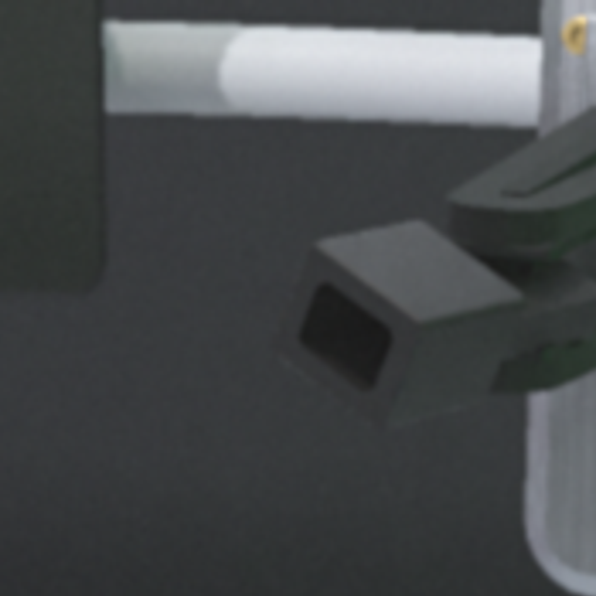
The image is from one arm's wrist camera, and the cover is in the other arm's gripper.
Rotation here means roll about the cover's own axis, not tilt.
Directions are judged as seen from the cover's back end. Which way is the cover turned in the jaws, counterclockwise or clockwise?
Counterclockwise
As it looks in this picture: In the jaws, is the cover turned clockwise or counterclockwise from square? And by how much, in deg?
Clockwise, 24.7 deg
